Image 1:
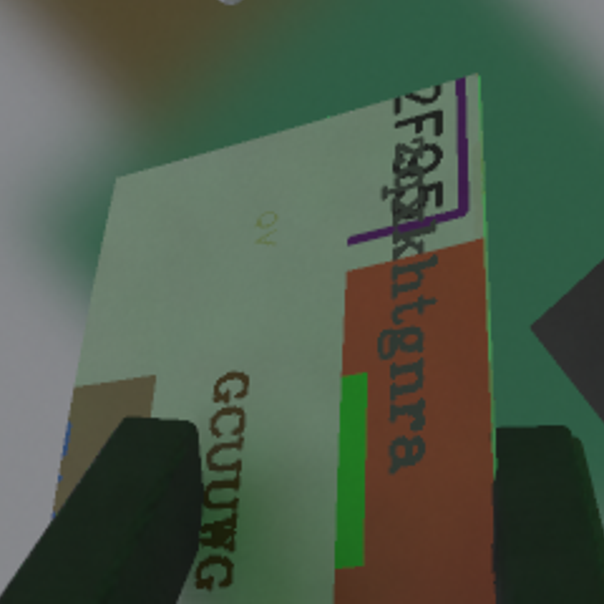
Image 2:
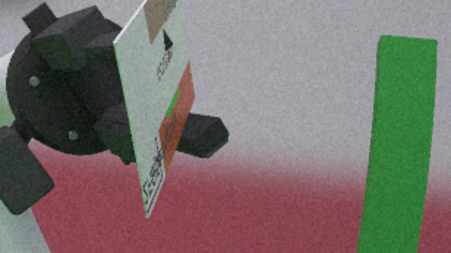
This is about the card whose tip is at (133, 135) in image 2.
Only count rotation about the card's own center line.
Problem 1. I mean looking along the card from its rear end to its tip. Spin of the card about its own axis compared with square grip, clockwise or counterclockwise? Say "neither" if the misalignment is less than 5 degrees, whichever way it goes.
counterclockwise

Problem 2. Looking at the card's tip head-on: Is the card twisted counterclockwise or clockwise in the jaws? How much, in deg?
clockwise, 24 degrees
